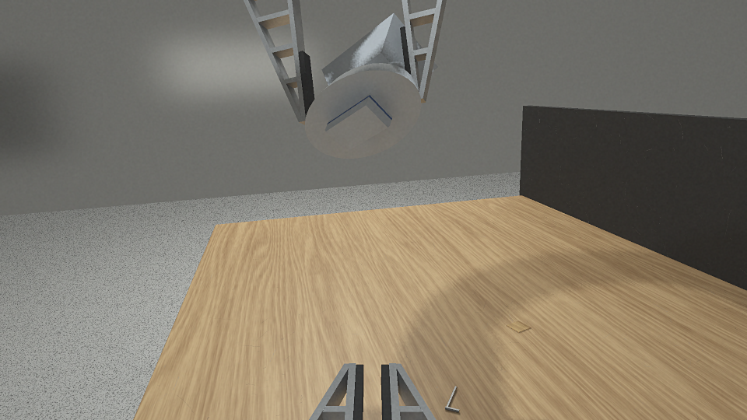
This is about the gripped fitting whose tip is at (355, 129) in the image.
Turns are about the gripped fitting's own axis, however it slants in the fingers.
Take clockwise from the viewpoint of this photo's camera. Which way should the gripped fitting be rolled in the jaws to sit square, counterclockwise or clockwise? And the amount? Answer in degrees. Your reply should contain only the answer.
clockwise, 26°

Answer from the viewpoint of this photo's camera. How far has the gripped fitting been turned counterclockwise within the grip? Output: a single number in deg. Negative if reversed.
26

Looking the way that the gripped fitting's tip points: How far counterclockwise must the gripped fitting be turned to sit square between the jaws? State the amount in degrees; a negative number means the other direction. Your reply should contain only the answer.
26

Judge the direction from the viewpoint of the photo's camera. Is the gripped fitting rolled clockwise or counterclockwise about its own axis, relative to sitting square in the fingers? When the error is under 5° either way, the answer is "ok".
counterclockwise
